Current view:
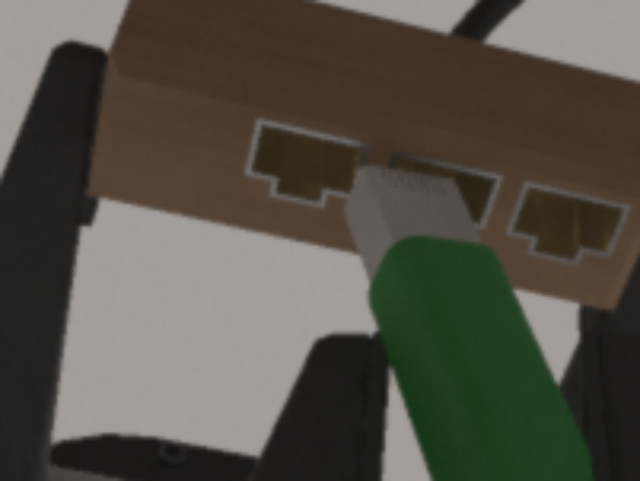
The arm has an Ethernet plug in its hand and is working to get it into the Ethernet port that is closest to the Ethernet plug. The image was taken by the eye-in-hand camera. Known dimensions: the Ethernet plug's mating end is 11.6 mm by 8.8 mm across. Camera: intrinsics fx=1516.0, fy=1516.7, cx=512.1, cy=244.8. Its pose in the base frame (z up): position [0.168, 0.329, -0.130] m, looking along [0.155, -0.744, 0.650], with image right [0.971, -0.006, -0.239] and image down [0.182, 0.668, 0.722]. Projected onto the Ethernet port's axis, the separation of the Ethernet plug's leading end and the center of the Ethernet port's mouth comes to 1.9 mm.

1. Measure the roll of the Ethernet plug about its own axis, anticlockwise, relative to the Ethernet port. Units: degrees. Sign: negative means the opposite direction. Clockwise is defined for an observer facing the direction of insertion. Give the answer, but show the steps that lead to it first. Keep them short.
Across its tip, its midline runs from (352, 186) to (442, 200)
Matched to the Ethernet port, that would run from (350, 191) to (444, 195)
So it's rolled about 7° clockwise
So: -7
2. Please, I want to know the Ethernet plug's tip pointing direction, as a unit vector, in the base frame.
[-0.29, -0.95, 0.09]
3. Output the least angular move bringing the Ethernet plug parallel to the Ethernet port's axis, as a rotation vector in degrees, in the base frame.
[1, 1, 17]
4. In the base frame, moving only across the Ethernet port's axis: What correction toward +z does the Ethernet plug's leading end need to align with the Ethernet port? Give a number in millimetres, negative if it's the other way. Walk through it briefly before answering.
Move to the right ≈ 4.8 mm, along [0.99, -0.01, -0.15]
Move further from the camera ≈ 0.6 mm, along [0.15, 0.07, 0.99]
z: 4.8 × -0.15 + 0.6 × 0.99 = -0.1 mm
So: -0.1
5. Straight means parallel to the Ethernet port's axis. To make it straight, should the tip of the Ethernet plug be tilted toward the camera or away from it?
The tip should be tilted 2° away from the camera.
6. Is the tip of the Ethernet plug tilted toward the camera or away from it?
toward
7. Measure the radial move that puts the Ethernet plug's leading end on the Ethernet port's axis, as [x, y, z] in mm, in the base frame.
[4.8, 0.0, -0.2]
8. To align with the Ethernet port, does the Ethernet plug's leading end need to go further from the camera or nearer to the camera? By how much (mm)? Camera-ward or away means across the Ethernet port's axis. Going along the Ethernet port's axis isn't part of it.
further, 0.6 mm
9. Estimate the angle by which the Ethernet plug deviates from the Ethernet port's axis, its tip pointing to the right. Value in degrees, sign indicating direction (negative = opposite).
-17
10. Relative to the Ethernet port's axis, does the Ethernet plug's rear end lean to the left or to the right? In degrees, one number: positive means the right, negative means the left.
+17
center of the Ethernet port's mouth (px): (439, 190)
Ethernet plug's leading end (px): (398, 193)
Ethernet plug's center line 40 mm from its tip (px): (499, 441)
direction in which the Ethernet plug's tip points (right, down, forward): [-0.30, -0.63, 0.72]
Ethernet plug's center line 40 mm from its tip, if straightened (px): (377, 440)
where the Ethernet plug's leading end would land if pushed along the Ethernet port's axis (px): (399, 183)
